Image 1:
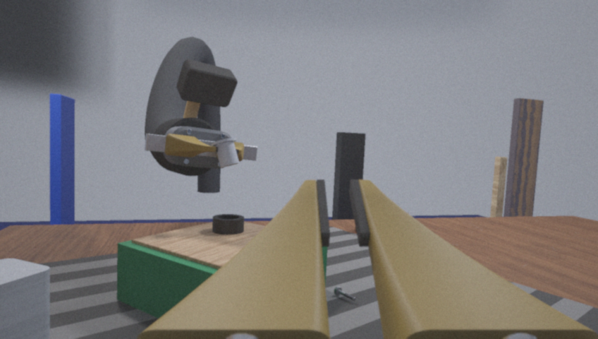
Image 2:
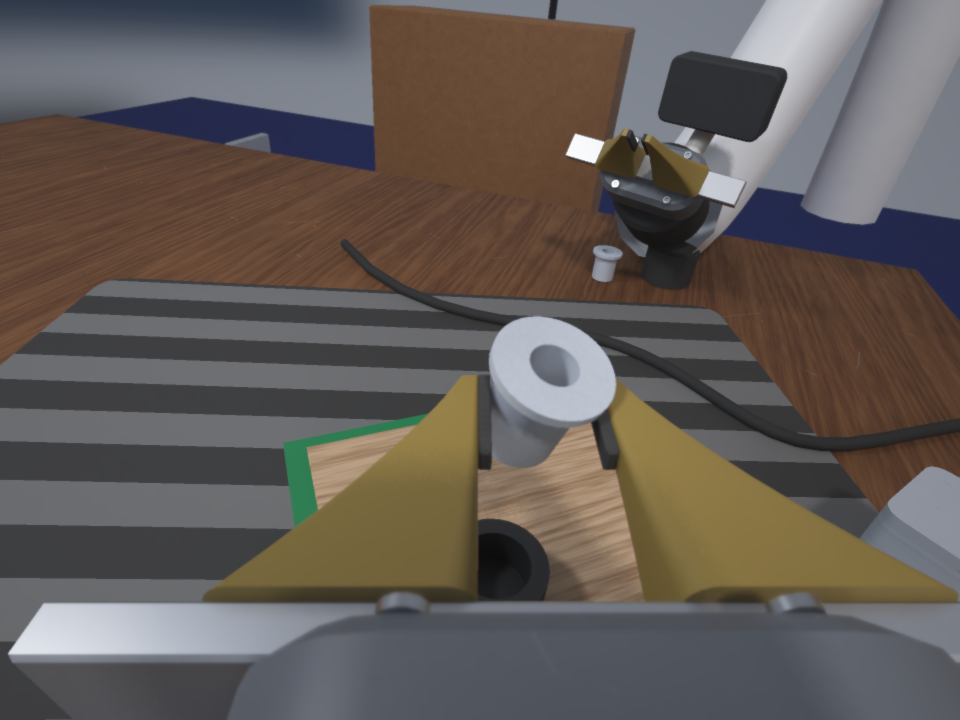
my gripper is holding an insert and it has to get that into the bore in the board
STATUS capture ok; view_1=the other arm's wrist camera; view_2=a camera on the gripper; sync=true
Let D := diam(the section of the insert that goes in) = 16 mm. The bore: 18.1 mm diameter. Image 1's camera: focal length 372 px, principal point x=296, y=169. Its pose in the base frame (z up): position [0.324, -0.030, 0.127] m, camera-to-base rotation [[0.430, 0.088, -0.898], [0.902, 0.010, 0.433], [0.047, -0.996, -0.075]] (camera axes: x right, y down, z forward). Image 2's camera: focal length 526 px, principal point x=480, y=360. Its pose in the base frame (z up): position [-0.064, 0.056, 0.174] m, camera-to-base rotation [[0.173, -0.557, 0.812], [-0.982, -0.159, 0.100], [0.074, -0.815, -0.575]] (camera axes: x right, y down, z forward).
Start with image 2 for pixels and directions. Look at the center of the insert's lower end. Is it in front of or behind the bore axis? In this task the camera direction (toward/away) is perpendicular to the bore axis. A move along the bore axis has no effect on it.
in front
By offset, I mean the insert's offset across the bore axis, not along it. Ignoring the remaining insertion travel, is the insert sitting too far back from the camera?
No.
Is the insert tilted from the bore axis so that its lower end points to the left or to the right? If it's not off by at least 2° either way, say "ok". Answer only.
left
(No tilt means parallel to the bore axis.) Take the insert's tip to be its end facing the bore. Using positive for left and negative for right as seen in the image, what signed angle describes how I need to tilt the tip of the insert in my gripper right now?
-13°
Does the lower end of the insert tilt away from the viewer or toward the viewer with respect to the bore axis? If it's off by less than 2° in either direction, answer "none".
away
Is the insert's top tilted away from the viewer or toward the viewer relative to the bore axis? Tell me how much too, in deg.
13° toward
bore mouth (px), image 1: x=228, y=217
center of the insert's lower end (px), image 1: x=229, y=165
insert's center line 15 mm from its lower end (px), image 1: x=225, y=148
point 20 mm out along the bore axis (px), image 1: x=229, y=194
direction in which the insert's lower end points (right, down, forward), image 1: [0.26, 0.97, -0.03]
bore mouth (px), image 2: x=494, y=563
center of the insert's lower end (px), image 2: x=515, y=430
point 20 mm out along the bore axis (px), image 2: x=502, y=510
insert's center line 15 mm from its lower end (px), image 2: x=542, y=386
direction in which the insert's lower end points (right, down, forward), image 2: [-0.25, 0.61, 0.75]
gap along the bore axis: 44.8 mm
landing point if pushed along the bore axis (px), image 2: x=495, y=566
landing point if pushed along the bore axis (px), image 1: x=228, y=216
